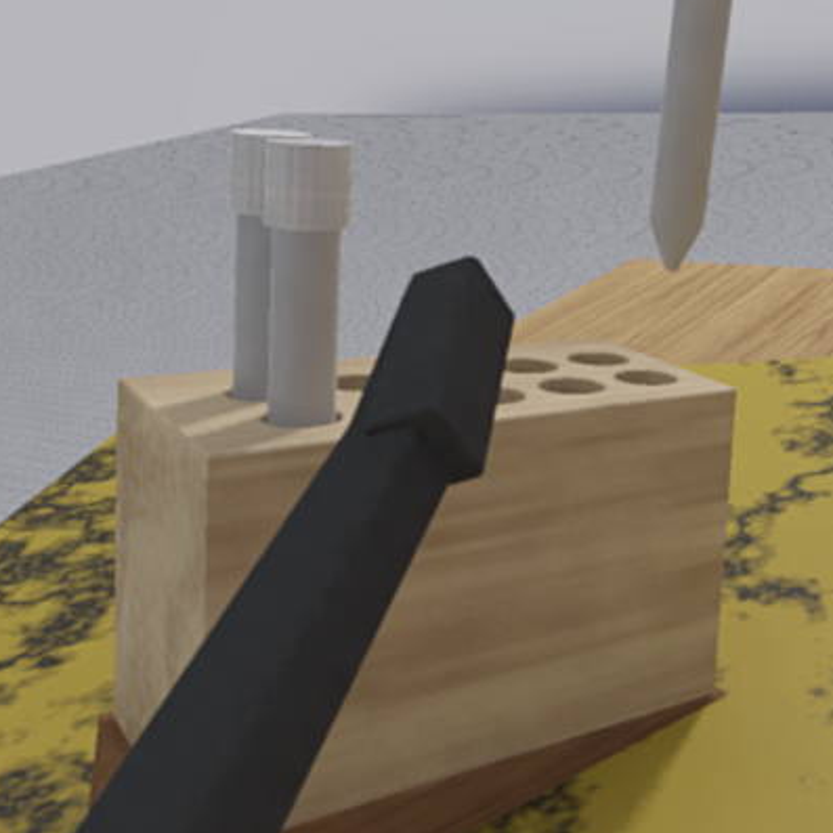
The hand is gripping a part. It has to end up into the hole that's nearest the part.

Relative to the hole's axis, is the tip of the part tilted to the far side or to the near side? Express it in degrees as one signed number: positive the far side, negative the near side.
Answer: 11
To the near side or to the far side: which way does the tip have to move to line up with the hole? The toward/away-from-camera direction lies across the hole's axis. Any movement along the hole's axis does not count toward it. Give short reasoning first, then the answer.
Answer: Tip at (670, 268), hole at (645, 377)
Gap along the axis ≈ 23.2 mm
Pushed straight in, it lands at (663, 384)
Its miss has a component of 5.9 px to the near side
Scale that way ≈ 1.2 px/mm
Offset = 5.9 / 1.2 = 4.9 mm
Answer: far side
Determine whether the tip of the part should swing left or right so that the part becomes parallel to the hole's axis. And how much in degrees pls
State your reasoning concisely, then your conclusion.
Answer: Tip at (670, 268)
50 mm back along its center line: (701, 15)
If it were straight, that would be at (688, 11)
The difference has a component of 12.9 px right
At about 5.33 px/mm, that's 12.9 / 5.33 = 2.4 mm
Its rear end leans asin(2.4 / 50) = 3° that way, so its tip points left
Answer: right, 3°
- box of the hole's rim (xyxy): [613, 369, 677, 385]
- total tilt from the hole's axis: 11°
